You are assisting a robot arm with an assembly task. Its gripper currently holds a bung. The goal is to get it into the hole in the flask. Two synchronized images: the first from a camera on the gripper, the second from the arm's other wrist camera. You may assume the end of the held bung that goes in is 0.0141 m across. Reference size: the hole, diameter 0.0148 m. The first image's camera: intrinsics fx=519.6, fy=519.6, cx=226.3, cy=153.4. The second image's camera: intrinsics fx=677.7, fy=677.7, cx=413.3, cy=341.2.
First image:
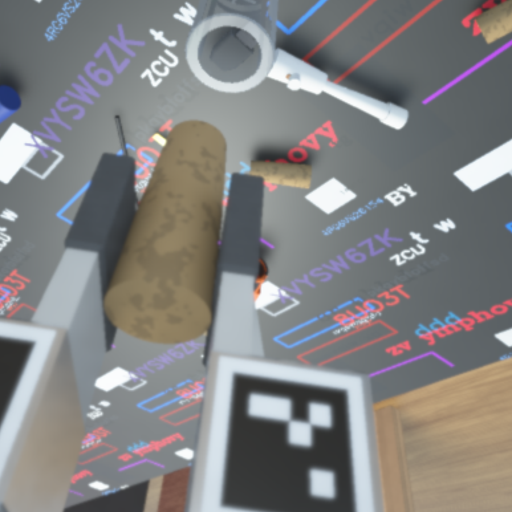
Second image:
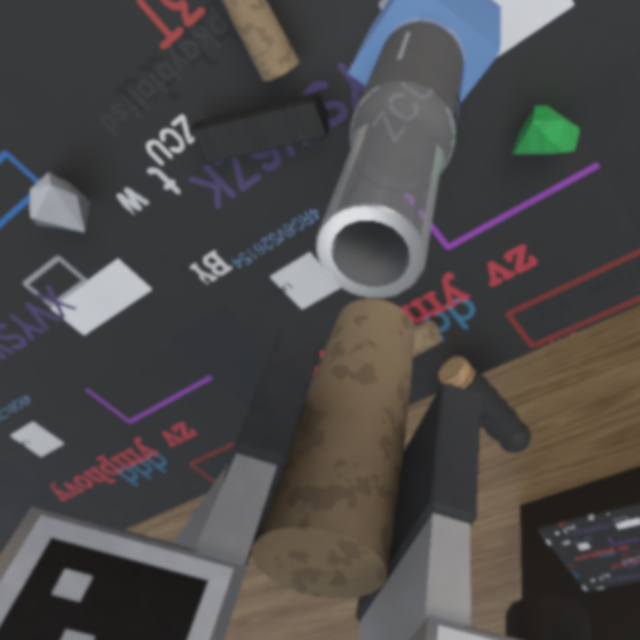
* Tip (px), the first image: (196, 144)
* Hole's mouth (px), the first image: (229, 55)
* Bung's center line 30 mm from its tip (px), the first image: (168, 264)
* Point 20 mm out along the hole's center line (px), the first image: (219, 106)
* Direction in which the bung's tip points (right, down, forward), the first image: [0.09, -0.61, 0.78]
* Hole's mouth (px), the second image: (370, 254)
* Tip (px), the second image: (375, 329)
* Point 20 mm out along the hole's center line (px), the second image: (351, 322)
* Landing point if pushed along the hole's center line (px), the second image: (396, 236)
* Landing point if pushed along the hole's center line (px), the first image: (212, 74)
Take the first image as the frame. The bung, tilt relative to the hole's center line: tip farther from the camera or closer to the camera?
Farther
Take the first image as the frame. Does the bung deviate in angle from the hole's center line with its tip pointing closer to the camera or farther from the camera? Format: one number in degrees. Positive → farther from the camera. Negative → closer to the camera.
3
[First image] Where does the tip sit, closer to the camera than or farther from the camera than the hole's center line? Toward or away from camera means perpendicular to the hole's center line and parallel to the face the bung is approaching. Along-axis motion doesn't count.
Farther
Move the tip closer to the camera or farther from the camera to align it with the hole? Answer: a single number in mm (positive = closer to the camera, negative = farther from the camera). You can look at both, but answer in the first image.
5.8
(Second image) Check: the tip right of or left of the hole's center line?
Right
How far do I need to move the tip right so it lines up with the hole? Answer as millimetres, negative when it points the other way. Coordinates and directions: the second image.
-3.9
